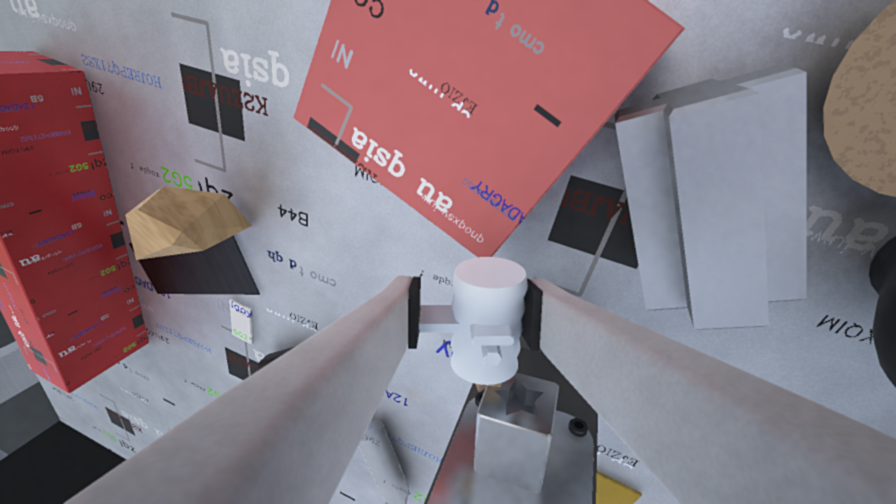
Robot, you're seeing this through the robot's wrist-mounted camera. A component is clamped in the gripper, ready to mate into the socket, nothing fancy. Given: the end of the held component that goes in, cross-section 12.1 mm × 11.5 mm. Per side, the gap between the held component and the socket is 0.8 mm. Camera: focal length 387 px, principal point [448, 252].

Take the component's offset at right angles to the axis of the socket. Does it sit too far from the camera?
Yes.
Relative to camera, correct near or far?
Near
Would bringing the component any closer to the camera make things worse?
No
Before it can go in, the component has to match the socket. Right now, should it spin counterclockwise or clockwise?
clockwise
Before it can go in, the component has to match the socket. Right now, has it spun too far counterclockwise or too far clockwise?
counterclockwise
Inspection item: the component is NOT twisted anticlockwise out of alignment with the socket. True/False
False
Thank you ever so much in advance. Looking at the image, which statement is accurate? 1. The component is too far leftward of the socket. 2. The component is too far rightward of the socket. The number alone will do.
1
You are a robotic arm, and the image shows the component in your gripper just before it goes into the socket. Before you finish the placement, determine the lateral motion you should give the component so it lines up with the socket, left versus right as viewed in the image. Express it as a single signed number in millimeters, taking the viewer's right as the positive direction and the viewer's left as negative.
+11.6 mm
